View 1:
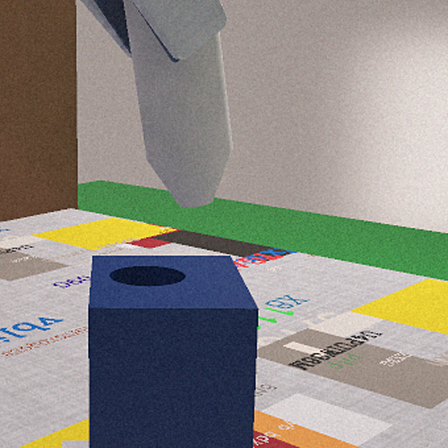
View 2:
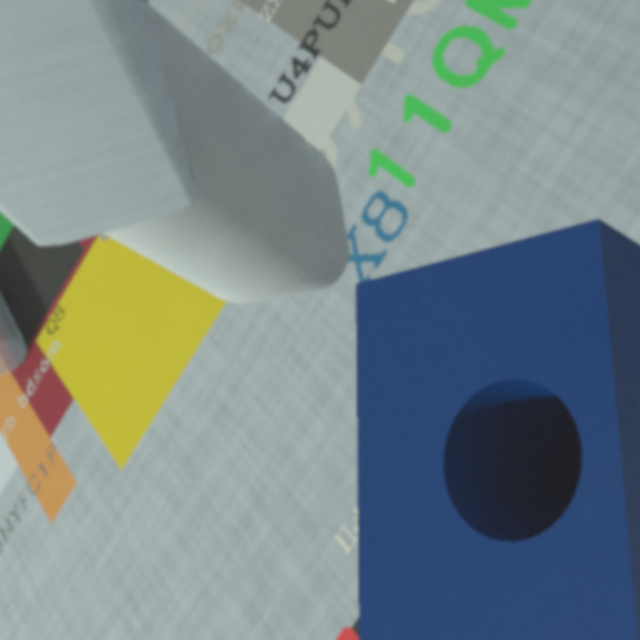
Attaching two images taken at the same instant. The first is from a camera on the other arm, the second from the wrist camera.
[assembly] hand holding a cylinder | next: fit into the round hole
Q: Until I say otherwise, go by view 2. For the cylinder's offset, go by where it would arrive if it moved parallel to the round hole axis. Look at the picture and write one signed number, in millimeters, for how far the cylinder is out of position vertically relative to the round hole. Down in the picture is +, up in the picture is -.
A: -19.4 mm

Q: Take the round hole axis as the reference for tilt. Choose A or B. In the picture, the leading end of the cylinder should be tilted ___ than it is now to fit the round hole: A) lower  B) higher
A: B

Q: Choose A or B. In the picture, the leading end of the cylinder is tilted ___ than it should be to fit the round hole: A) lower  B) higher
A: A

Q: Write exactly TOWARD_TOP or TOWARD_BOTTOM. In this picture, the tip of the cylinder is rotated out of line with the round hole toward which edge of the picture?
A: TOWARD_BOTTOM

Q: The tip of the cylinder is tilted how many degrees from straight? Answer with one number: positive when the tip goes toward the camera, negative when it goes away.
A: -6°

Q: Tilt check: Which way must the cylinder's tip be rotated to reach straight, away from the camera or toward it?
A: The tip must be rotated 6° toward the camera.

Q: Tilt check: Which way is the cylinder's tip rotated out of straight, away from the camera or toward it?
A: The tip is rotated 6° away from the camera.

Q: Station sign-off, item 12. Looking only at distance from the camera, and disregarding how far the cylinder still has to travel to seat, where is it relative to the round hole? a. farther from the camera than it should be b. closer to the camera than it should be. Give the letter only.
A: a
